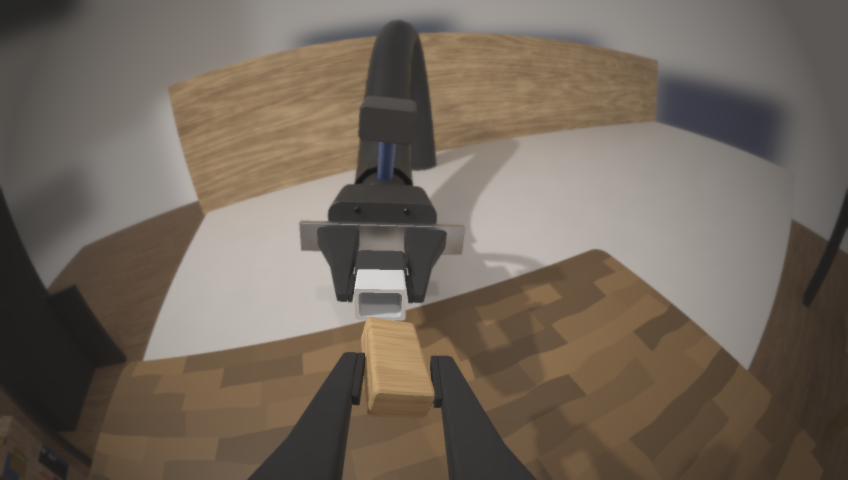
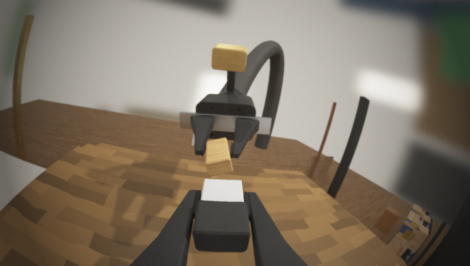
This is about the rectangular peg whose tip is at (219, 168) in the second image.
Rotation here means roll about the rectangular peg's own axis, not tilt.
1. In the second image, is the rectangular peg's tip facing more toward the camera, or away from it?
Toward
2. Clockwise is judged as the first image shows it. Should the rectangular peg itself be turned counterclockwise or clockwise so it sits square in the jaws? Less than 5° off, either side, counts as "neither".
Counterclockwise
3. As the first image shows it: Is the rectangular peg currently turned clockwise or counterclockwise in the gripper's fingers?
Clockwise
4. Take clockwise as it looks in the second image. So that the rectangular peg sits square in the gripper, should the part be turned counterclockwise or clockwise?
Clockwise
